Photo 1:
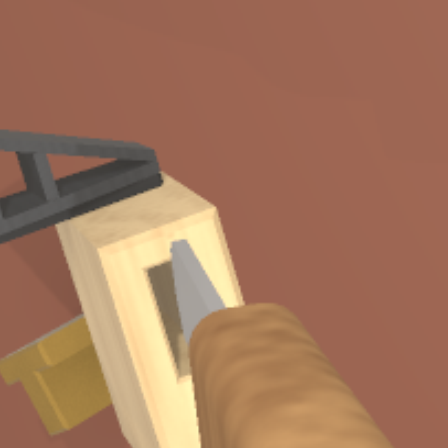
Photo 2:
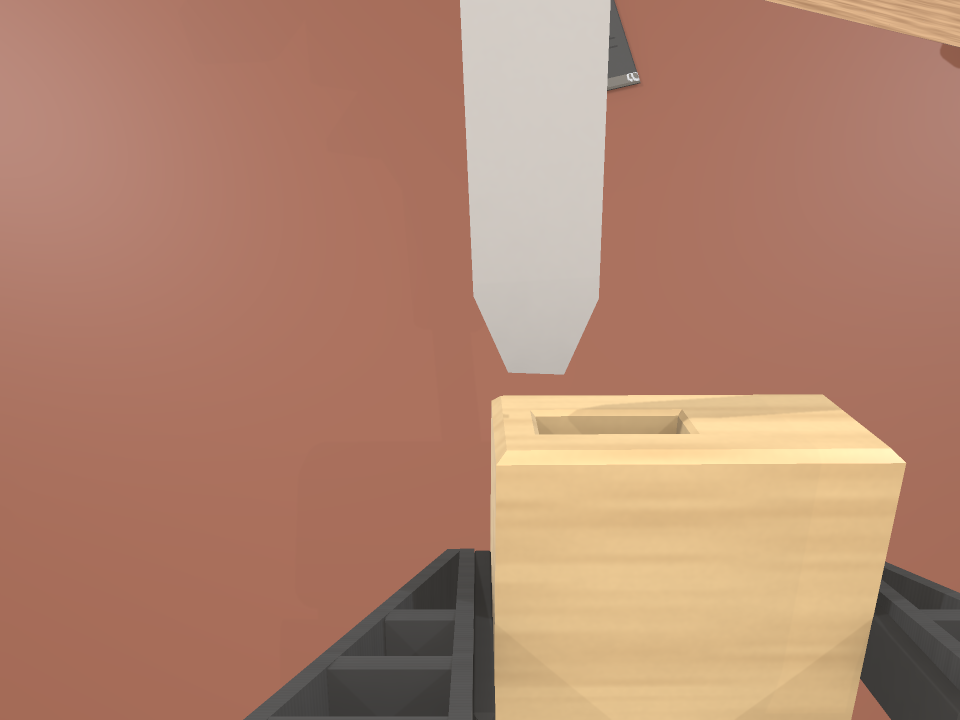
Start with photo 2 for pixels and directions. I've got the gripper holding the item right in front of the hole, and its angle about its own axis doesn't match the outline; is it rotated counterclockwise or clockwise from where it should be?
It's rotated 9° clockwise from where it should be.
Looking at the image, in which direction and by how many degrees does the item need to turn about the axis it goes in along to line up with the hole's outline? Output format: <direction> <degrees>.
counterclockwise 9
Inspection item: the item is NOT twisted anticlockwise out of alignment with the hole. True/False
True
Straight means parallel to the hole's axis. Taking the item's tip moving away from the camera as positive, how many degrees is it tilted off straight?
8°
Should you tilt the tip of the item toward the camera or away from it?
toward
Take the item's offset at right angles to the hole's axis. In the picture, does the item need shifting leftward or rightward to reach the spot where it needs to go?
It needs shifting rightward.
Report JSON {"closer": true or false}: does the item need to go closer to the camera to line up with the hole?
{"closer": false}
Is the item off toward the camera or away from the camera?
toward the camera
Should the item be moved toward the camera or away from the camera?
away from the camera
